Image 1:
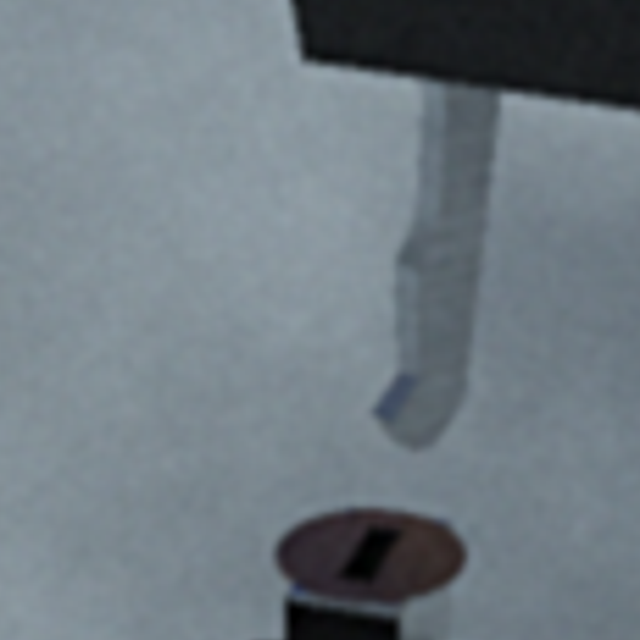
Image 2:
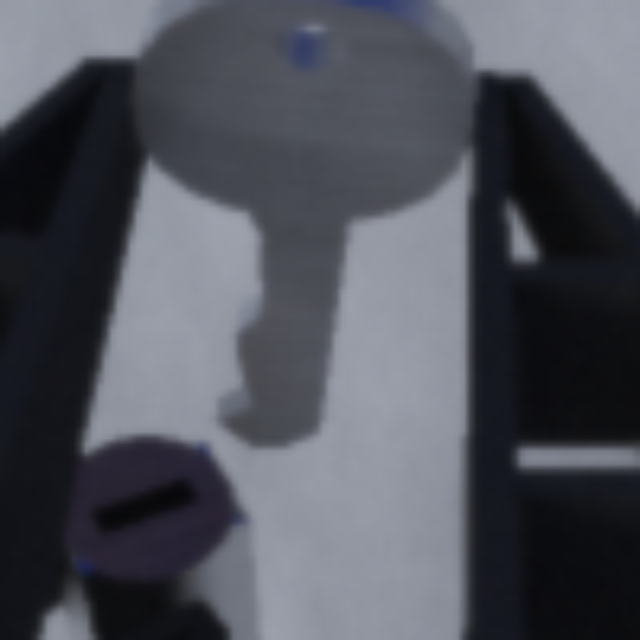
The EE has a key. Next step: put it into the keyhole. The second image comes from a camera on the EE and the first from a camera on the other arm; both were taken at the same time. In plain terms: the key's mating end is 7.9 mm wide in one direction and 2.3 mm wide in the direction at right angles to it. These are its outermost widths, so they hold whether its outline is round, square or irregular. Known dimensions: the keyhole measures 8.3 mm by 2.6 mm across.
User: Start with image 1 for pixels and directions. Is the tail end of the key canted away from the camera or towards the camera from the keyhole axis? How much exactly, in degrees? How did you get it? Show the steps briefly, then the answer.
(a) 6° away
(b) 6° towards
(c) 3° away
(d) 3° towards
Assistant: If it were straight, the key would be seen about 63° from end-on
It's seen about 66° from end-on
Its tail end leans 66 - 63 = 3° away from the camera, so its tip points towards the camera
So: c
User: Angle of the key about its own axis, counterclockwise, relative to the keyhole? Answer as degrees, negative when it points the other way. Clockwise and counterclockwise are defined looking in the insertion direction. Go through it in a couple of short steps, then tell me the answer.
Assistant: Across its tip, its midline runs from [403, 438] to [424, 449]
Matched to the keyhole, that would run from [399, 440] to [428, 446]
So it's rolled about 29° clockwise
So: -29
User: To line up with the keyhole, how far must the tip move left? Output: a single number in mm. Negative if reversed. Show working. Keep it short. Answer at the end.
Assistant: Tip at [413, 443], keyhole at [370, 554]
Gap along the axis ≈ 4.2 mm
Pushed straight in, it lands at [413, 491]
Its miss has a component of 42.5 px right
Scale that way ≈ 13.47 px/mm
Offset = 42.5 / 13.47 = 3.2 mm
So: 3.2
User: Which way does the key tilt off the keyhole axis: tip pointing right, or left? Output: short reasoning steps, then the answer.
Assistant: Tip at [413, 443]
20 mm back along its center line: [442, 194]
If it were straight, that would be at [415, 196]
The difference has a component of 26.3 px right
At about 13.86 px/mm, that's 26.3 / 13.86 = 1.9 mm
Its tail end leans asin(1.9 / 20) = 5° that way, so its tip points left
So: left
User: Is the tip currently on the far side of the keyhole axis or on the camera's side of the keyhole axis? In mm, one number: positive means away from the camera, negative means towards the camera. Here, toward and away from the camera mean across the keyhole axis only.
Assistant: 9.8
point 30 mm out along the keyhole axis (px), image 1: [370, 161]
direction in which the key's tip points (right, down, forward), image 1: [-0.10, 0.96, 0.24]
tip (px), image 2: [266, 435]
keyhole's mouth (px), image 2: [144, 506]
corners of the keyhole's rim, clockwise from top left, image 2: [88, 511], [187, 476], [201, 501], [101, 536]
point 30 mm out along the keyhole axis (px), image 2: [112, 268]
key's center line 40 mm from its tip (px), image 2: [303, 104]
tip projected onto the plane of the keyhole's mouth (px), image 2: [268, 465]
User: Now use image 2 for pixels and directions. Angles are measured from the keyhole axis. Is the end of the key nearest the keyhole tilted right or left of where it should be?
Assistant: left
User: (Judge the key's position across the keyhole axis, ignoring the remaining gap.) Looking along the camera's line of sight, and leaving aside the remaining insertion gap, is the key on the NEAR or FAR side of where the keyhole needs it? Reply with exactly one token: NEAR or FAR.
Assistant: FAR
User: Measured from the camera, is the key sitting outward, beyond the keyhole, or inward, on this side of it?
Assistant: Outward
